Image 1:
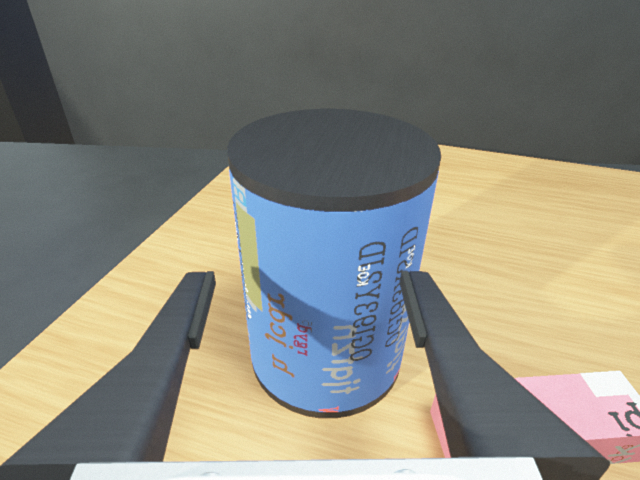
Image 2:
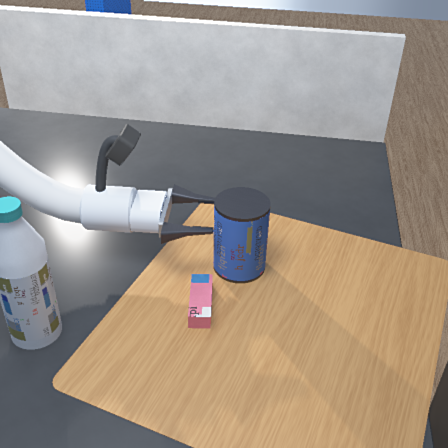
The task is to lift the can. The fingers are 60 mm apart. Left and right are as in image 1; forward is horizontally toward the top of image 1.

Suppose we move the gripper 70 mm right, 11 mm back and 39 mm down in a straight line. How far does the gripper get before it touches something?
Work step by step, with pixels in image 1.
Path of the gripper's tip: (308, 276) to (503, 382)
Height above the table: 79 mm to 41 mm
Nothing is in the way.
Answer: All the way
